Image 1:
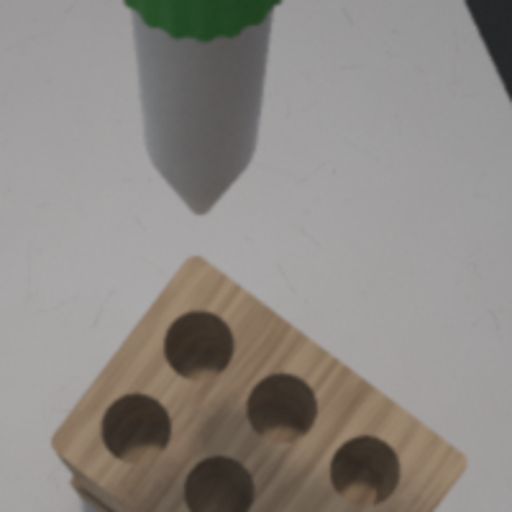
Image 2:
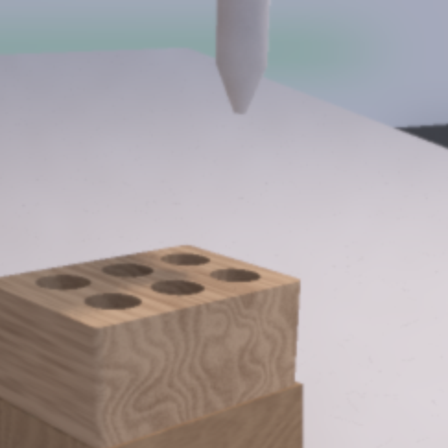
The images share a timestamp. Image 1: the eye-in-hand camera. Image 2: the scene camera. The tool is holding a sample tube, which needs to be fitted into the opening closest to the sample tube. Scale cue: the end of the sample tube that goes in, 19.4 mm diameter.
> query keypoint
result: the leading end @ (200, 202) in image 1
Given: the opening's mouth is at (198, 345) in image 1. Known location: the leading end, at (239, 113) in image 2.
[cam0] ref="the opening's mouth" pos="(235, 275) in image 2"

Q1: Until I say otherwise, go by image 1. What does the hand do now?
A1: It's lined up and straight, so slide it straight in.
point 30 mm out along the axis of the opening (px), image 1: (199, 292)
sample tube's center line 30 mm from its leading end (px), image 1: (201, 70)
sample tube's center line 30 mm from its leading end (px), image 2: (242, 28)
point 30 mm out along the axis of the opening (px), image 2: (237, 201)
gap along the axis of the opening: 63.5 mm
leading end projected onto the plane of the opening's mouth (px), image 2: (234, 275)
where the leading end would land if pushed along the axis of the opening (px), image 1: (198, 346)
